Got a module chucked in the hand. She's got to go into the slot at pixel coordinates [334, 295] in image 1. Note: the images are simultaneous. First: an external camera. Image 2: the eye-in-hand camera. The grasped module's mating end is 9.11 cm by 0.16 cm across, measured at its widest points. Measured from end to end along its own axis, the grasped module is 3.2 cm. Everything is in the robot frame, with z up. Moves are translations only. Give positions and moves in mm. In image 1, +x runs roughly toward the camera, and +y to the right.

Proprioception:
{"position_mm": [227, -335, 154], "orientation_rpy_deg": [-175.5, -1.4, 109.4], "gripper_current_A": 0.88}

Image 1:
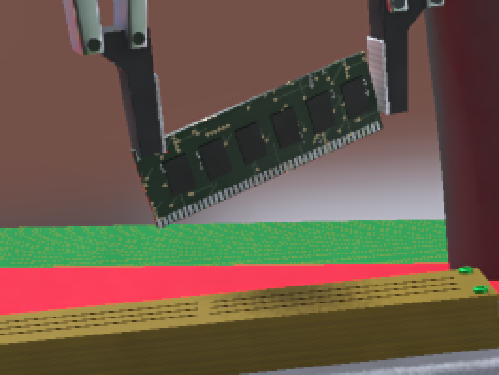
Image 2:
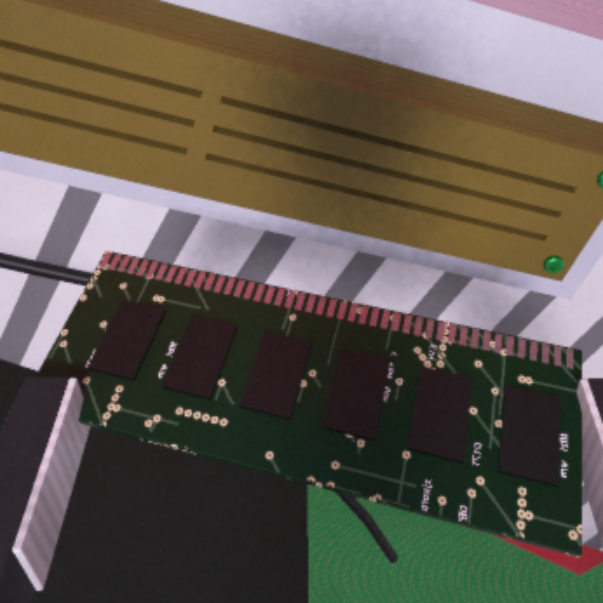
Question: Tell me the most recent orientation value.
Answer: [-175.5, -1.4, 109.4]
